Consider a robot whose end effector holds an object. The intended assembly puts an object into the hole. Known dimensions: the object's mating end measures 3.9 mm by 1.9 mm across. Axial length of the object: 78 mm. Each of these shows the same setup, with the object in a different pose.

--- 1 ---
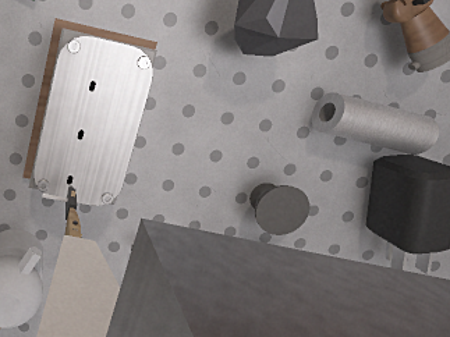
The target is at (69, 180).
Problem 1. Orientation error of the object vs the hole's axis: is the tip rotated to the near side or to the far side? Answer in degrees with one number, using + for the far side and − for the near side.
0

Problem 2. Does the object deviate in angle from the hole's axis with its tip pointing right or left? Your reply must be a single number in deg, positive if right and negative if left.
0

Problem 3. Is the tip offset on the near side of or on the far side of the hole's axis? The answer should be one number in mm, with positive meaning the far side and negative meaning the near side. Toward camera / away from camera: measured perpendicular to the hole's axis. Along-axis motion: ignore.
0.0

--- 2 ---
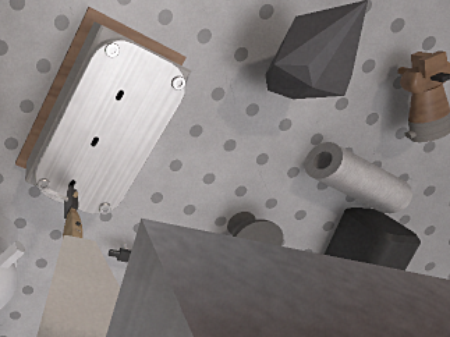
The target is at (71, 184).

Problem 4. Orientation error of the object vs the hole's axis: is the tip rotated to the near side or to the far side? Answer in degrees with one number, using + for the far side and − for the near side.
7

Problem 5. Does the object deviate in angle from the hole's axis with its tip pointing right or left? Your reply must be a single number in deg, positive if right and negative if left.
2

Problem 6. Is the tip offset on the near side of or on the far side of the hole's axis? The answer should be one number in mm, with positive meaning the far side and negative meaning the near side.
0.6

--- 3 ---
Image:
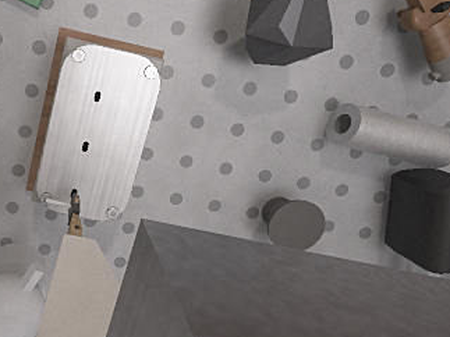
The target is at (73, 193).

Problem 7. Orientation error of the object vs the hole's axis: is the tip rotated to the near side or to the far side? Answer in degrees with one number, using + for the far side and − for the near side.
2

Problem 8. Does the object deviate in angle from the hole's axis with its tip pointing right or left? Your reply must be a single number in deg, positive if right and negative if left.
1

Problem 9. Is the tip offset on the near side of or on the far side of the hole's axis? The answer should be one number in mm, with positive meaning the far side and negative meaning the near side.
0.1

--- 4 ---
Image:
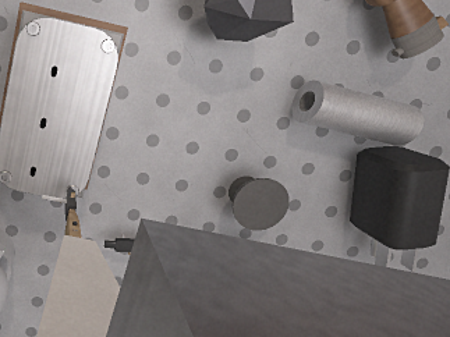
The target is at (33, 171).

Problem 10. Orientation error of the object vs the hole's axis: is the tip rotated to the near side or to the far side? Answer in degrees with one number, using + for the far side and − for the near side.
1

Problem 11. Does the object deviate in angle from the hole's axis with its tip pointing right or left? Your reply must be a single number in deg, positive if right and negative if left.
0

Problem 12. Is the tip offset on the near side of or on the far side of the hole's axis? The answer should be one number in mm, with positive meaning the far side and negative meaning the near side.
5.5
